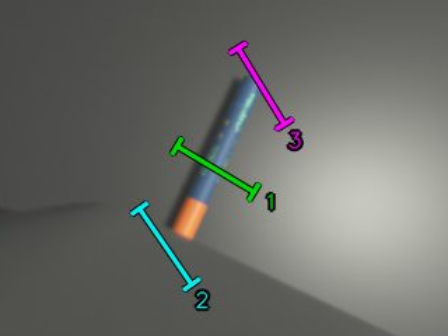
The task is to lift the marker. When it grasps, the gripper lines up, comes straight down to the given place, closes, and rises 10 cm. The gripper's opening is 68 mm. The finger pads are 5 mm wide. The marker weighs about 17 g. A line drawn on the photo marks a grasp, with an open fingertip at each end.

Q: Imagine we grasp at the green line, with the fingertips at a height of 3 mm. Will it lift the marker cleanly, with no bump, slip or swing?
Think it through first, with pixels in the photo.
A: Open fingertips: (177, 146) and (253, 192)
Way in: clear.
The fingers overlap it by 14 mm from their tips.
Width at the pads: 16 mm
Once gripped, the pads press on it about 5° from head-on.
Weight: about 17 g
Center of mass: (213, 165), 1 mm horizontally from the middle of where it's gripped
The pads can hold that.
Answer: Yes.
